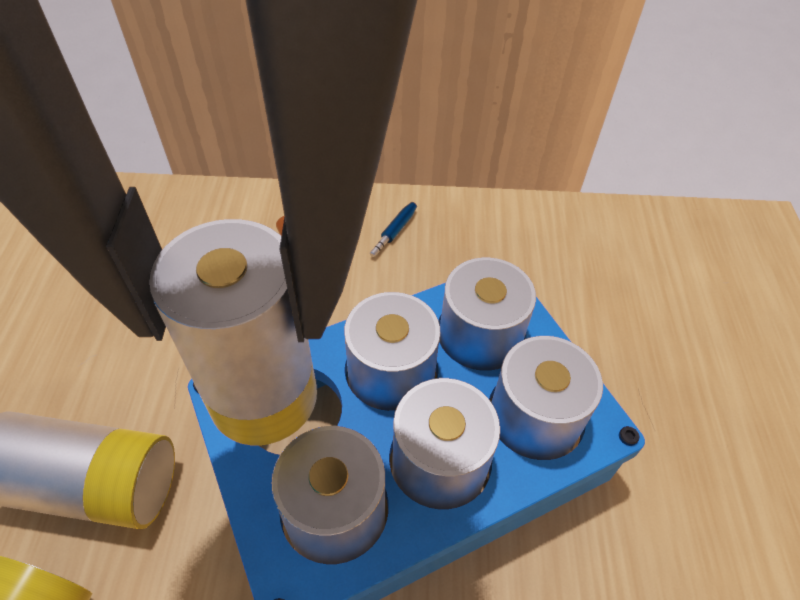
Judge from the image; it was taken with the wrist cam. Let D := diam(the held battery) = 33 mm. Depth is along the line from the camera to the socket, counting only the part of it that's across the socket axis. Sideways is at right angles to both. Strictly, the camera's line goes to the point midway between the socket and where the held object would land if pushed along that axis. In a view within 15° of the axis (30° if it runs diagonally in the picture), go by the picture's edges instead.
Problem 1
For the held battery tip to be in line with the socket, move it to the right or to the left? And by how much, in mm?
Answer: right, 8.1 mm

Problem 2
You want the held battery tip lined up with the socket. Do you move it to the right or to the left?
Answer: right

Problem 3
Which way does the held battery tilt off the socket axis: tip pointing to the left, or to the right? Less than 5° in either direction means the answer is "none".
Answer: none

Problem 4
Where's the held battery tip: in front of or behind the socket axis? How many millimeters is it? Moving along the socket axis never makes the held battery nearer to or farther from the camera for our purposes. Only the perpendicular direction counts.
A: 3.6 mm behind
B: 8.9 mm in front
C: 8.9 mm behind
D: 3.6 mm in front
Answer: B

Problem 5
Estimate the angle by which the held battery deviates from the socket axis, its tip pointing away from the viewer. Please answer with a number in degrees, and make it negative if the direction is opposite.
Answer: 0
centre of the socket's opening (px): (292, 408)
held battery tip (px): (263, 396)
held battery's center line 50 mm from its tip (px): (231, 298)
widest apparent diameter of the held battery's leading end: 110 px
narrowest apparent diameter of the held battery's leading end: 92 px
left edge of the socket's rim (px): (244, 423)
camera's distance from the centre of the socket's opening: 22.8 cm
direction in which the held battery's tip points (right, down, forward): [-0.02, 0.60, 0.80]

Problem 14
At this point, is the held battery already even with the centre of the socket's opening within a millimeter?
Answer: no
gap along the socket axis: 29.9 mm
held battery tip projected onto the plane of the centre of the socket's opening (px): (276, 437)
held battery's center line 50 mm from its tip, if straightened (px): (231, 298)
